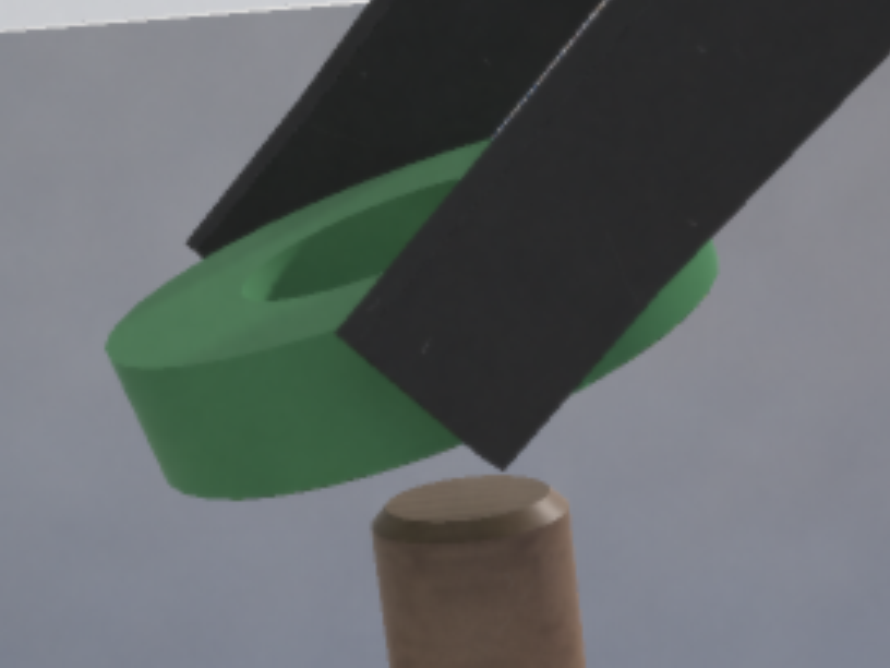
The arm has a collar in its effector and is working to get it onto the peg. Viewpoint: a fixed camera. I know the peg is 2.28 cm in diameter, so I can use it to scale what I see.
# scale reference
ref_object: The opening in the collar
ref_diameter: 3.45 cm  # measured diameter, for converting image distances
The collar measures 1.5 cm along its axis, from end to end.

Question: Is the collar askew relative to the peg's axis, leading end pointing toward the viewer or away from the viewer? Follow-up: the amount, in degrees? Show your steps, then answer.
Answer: If it were straight, the collar would be seen about 78° from end-on
It's seen about 75° from end-on
Its tail end leans 78 - 75 = 3° toward the viewer, so its leading end points away from the viewer
Answer: 3 degrees away
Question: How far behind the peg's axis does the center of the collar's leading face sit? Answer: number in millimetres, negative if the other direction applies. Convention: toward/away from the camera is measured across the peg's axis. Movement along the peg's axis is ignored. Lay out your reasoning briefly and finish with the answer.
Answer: Leading end at [440, 360], peg at [467, 497]
Gap along the axis ≈ 16.2 mm
Pushed straight on, it lands at [456, 499]
Its miss has a component of 0.9 px toward the viewer
Scale that way ≈ 2.29 px/mm
Offset = 0.9 / 2.29 = 0.4 mm
Answer: -0.4
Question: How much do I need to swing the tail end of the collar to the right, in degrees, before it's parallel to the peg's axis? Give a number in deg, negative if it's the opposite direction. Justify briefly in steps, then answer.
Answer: Leading end at [440, 360]
10 mm back along its center line: [406, 278]
If it were straight, that would be at [429, 271]
The difference has a component of 23.4 px to the left
At about 9.11 px/mm, that's 23.4 / 9.11 = 2.6 mm
Its tail end leans asin(2.6 / 10) = 15° that way, so its leading end points to the right
Answer: 15
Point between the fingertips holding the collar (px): [324, 343]
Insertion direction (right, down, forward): [0.09, 0.94, 0.33]
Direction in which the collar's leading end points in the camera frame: [0.33, 0.86, 0.40]
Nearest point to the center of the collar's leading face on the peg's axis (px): [451, 358]
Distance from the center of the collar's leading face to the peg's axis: 1.3 mm
